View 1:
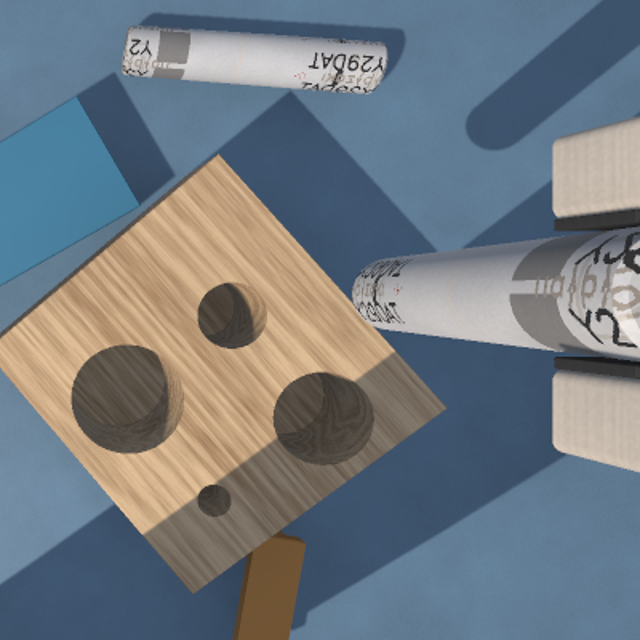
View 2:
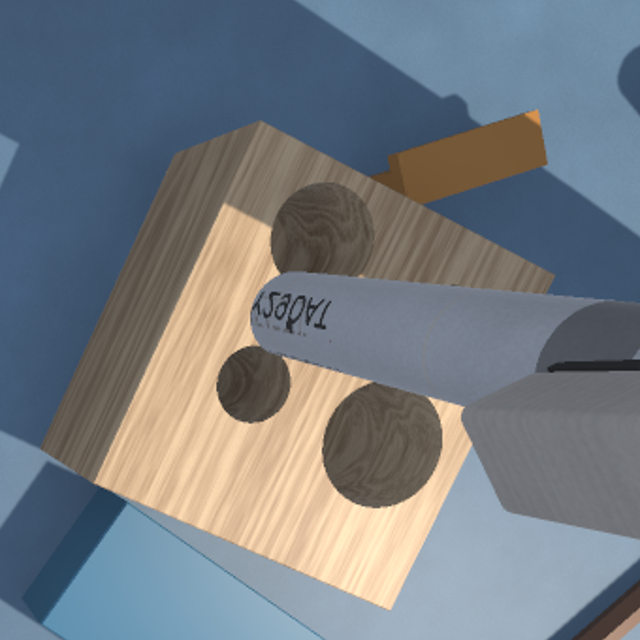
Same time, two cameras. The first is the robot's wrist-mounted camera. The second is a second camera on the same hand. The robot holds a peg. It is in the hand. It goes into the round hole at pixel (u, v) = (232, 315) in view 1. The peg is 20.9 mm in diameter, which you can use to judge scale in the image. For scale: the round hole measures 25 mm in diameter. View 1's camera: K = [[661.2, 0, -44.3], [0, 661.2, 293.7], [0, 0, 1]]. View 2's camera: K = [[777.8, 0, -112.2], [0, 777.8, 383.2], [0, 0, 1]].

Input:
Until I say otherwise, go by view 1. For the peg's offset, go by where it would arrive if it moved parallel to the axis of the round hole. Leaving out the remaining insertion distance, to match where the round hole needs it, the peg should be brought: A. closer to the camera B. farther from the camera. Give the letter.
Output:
A
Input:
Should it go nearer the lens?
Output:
Yes
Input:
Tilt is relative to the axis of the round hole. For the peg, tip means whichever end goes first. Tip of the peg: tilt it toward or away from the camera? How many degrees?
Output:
Toward, 5°
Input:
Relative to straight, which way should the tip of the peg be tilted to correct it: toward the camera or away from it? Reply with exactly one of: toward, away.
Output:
toward
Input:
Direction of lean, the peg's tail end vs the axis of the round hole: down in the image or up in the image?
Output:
up
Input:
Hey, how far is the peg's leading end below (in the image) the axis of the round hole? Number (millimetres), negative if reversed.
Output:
-16
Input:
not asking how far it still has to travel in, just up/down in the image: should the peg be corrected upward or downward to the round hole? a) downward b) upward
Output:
a
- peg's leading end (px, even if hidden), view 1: (390, 294)
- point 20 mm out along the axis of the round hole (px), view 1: (247, 320)
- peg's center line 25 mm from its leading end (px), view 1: (431, 294)
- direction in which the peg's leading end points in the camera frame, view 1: [0.22, 0.00, 0.98]
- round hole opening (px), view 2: (253, 384)
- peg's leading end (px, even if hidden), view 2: (287, 313)
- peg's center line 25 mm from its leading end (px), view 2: (356, 326)
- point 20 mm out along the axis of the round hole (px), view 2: (292, 392)
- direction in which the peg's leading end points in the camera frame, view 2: [-0.09, -0.20, 0.98]
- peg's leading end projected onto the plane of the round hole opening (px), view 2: (188, 310)
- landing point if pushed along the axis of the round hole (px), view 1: (321, 287)
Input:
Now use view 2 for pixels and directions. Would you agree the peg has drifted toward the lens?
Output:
Yes
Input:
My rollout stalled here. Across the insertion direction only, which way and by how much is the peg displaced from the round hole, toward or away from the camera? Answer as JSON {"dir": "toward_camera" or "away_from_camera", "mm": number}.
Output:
{"dir": "toward_camera", "mm": 25}
